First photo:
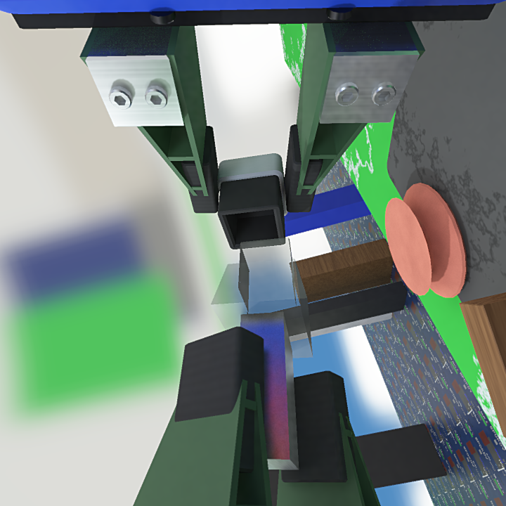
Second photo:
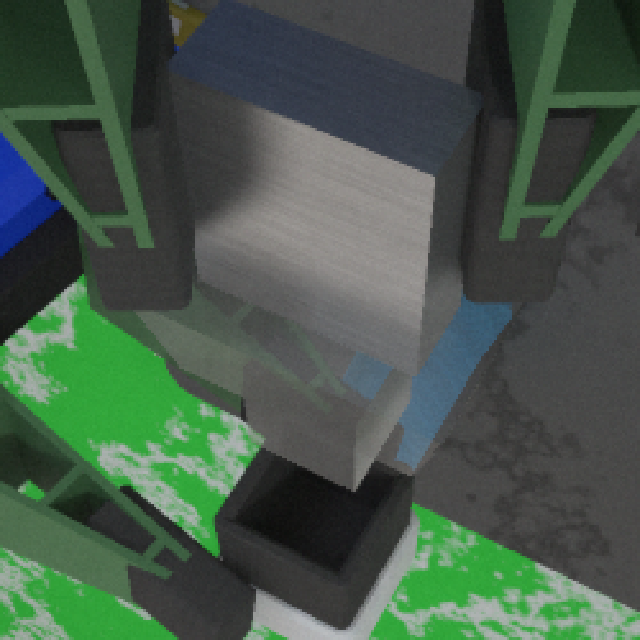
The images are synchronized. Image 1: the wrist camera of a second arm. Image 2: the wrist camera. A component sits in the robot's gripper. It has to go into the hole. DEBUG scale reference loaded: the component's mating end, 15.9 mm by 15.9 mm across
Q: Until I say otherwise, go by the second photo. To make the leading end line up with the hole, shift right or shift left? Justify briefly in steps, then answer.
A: Leading end at x=330, y=424, hole at x=315, y=495
Gap along the axis ≈ 11.6 mm
Pushed straight in, it lands at x=331, y=465
Its miss has a component of 17.0 px right
Scale that way ≈ 7.02 px/mm
Offset = 17.0 / 7.02 = 2.4 mm
Final answer: left
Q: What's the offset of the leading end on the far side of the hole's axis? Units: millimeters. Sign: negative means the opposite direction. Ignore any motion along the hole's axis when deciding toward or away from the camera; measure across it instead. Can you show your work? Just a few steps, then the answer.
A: The second photo: leading end at x=330, y=424, hole at x=315, y=495
The first photo: leading end at x=268, y=253, hole at x=253, y=229
Let g be the gap along the axis, d the offset away from the second photo's camera, and s the offset to the right in the second photo
s ≈ 2.4 mm
In the second photo it looks 9.5 mm out along the axis: 0.46 g + 0.89 d - 0.01 s = 9.5
In the first photo it looks 7.9 mm out along the axis: 0.76 g - 0.43 d + 0.49 s = 7.9
Solving: g = 11.5 mm, d = 4.7 mm
Final answer: 4.7
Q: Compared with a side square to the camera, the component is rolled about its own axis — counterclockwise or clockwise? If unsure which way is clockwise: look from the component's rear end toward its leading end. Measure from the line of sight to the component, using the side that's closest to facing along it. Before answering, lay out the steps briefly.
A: Across its leading end, its midline runs from x=282, y=401 to x=380, y=447
Square to the camera, that would run from x=274, y=425 to x=386, y=423
So it's rolled about 30° clockwise
Final answer: clockwise
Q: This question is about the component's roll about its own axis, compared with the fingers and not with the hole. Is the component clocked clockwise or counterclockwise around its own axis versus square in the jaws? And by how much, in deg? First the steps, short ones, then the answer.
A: Across its leading end, its midline runs from x=282, y=401 to x=380, y=447
Square in the fingers, that would run from x=274, y=425 to x=386, y=423
So it's rolled about 30° clockwise
Final answer: 30° clockwise
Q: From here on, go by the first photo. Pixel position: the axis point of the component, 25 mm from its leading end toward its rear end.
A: x=269, y=321
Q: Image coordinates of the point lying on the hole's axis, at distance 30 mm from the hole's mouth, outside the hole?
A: x=251, y=303
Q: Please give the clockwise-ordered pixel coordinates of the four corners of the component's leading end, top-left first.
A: x=241, y=242, x=288, y=237, x=292, y=264, x=250, y=267
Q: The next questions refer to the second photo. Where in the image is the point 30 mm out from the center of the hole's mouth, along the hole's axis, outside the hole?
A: x=310, y=379
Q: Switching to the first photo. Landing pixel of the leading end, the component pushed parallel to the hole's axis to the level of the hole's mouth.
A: x=267, y=227
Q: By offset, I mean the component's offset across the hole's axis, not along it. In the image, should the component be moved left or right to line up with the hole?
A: Left
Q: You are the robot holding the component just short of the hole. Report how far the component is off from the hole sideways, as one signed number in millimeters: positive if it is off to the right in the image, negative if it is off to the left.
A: +5.2 mm
